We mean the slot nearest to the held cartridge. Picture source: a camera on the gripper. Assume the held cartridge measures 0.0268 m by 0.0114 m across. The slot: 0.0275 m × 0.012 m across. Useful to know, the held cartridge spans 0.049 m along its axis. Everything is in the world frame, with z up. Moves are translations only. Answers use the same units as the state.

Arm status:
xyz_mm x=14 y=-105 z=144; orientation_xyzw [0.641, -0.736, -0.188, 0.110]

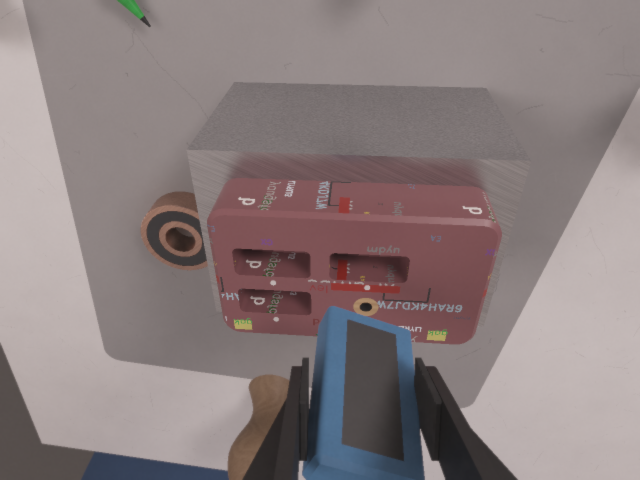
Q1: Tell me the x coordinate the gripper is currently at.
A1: 14
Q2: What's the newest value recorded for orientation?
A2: [0.641, -0.736, -0.188, 0.110]
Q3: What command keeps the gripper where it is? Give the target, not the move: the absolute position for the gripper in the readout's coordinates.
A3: x=14 y=-105 z=144
